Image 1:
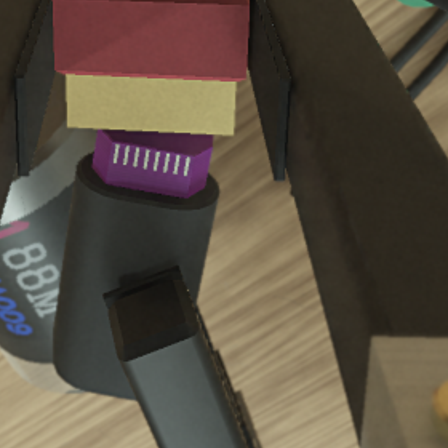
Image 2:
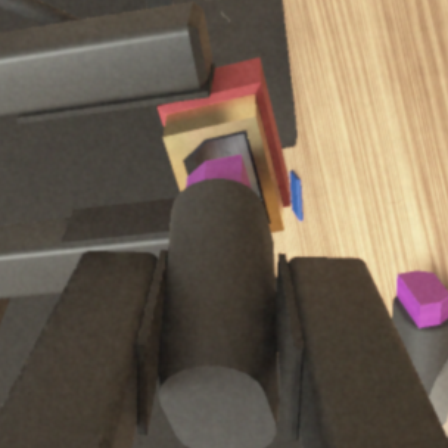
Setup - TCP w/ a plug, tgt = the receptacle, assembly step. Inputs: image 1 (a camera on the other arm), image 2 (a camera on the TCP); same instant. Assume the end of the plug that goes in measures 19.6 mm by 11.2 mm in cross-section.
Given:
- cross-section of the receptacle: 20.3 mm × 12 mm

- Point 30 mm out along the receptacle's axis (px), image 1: (153,252)
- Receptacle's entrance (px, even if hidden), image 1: (154,104)

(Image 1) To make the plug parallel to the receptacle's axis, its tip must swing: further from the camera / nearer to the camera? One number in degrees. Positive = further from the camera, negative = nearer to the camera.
-2

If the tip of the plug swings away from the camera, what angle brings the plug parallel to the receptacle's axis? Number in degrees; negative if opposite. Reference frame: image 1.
-2

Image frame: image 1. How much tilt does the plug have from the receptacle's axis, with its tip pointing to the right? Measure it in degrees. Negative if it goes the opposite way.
8
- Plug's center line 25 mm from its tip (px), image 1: (134,254)

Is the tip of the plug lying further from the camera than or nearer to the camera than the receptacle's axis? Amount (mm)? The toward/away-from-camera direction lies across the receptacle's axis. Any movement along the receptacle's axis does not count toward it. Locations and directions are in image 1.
0 mm

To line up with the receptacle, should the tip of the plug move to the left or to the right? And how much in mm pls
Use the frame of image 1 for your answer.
0 mm
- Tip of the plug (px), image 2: (224,198)
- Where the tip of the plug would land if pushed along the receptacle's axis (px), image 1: (156,104)
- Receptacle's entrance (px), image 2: (225,185)
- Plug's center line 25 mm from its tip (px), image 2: (222,293)
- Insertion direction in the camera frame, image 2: [0.06, -0.60, 0.80]
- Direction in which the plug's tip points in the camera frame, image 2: [0.05, -0.71, 0.70]
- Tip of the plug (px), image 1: (156,131)
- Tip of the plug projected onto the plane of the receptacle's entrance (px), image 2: (225,184)

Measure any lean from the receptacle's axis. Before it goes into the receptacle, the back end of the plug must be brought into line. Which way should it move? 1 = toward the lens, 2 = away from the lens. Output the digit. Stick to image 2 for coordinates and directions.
1
